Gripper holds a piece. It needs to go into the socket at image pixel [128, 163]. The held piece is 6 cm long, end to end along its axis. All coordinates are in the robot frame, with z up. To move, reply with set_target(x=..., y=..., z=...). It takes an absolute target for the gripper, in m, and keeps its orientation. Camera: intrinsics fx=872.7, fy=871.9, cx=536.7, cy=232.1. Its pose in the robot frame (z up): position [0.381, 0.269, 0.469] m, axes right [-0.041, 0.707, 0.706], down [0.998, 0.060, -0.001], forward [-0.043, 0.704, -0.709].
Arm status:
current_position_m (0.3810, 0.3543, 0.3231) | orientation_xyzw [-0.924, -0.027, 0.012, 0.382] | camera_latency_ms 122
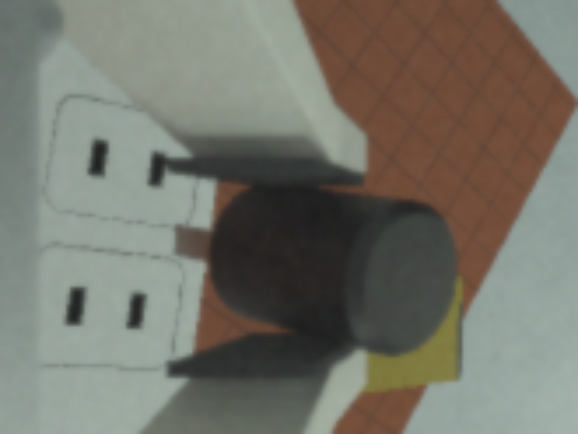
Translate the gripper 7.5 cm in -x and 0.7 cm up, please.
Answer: set_target(x=0.3060, y=0.3543, z=0.3301)
